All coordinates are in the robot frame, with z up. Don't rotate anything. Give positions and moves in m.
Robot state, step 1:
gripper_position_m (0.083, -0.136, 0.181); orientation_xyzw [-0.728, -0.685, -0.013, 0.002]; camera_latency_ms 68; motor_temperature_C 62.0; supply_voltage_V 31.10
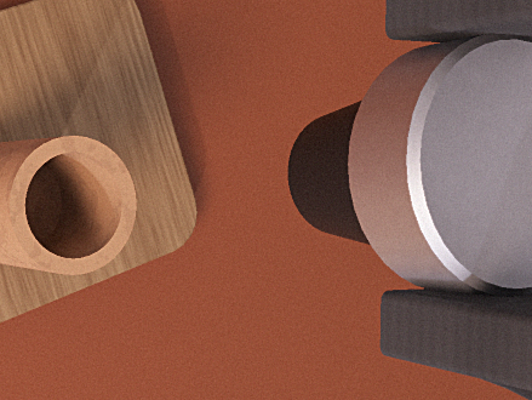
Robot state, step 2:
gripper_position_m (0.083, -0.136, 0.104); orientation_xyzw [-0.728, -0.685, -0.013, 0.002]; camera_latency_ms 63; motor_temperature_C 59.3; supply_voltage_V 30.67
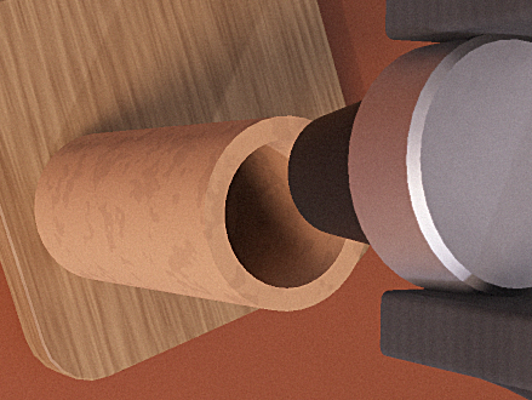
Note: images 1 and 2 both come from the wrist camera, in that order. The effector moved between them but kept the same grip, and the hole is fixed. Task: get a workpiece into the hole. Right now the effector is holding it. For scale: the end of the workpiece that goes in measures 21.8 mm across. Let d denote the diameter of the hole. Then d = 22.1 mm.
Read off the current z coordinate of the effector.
0.104
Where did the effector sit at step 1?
(0.083, -0.136, 0.181)
